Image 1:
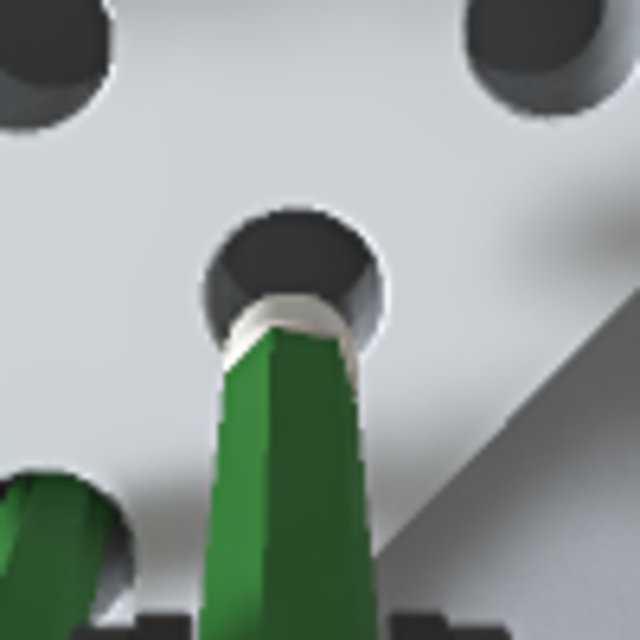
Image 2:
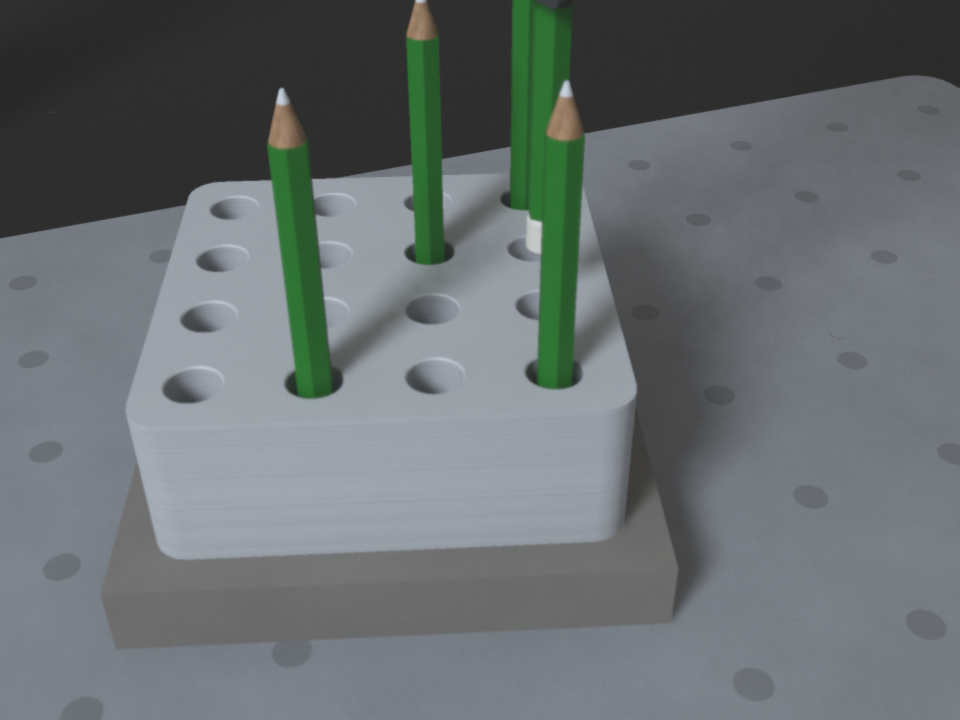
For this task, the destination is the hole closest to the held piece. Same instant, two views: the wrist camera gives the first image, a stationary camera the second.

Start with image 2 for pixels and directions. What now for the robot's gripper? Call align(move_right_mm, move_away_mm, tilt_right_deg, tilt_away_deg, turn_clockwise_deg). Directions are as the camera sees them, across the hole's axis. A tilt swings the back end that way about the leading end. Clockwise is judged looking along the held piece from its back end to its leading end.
align(0.1, 0.4, 0, 0, 0)
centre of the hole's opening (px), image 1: (296, 296)
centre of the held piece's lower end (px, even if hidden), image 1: (290, 353)
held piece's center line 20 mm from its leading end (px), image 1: (290, 440)
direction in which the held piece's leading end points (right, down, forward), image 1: [0.00, -0.16, 0.99]
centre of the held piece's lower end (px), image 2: (544, 248)
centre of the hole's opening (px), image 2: (542, 304)
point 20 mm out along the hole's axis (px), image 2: (545, 231)
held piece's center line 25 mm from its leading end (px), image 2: (547, 149)
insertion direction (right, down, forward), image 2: [0.00, 0.80, 0.60]
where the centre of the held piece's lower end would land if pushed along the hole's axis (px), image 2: (542, 305)
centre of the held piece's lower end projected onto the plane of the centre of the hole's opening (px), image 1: (290, 298)
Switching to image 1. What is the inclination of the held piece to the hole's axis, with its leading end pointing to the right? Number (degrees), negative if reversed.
0
